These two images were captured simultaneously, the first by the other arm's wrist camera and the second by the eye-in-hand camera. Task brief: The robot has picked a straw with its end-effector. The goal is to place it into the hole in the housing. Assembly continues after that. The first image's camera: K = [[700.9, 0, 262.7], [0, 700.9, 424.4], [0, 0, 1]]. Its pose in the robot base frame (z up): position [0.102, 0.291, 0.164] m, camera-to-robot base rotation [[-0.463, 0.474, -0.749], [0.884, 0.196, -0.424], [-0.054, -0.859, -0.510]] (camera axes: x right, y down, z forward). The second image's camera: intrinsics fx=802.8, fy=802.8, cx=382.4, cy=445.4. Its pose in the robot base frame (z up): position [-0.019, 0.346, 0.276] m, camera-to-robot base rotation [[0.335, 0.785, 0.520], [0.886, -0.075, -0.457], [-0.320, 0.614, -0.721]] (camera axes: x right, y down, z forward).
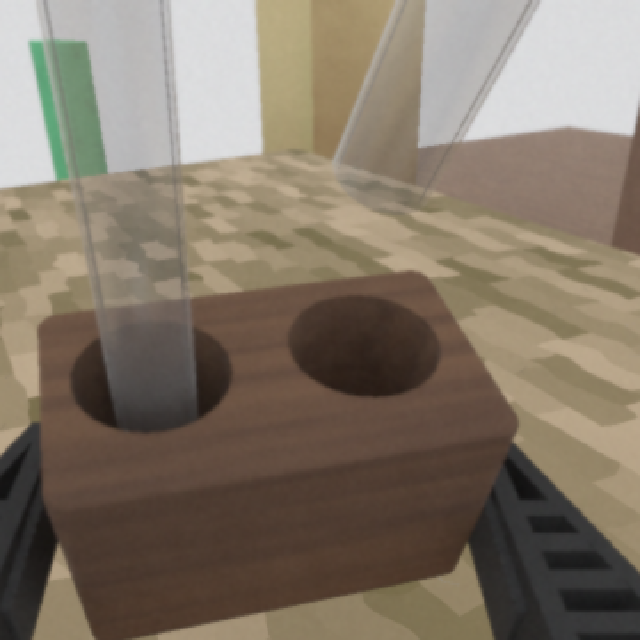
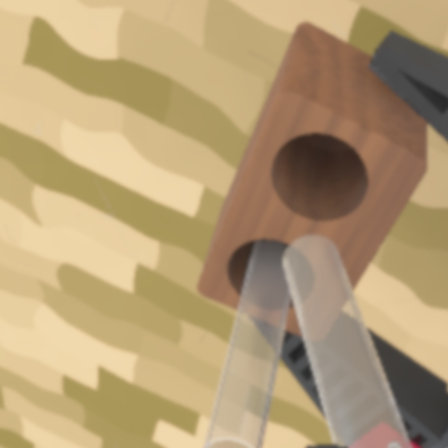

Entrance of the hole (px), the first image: (363, 342)
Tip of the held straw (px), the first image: (382, 177)
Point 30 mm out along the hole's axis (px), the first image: (402, 120)
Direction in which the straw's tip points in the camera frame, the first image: [-0.23, 0.49, 0.84]
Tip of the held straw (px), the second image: (311, 259)
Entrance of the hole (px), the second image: (319, 179)
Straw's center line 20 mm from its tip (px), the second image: (331, 322)
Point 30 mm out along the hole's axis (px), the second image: (304, 265)
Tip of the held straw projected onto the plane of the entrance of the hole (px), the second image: (322, 189)
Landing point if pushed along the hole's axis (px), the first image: (353, 352)
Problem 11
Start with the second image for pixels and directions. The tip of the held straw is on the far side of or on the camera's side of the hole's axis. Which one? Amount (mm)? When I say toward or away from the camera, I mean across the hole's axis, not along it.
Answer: 2 mm to the far side
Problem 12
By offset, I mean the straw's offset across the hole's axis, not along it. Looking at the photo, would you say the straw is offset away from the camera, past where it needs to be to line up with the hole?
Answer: Yes
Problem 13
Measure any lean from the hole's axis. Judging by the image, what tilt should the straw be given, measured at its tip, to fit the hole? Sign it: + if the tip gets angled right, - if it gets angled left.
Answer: 15°
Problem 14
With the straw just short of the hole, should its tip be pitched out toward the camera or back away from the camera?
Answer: Out toward the camera
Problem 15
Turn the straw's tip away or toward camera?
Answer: toward
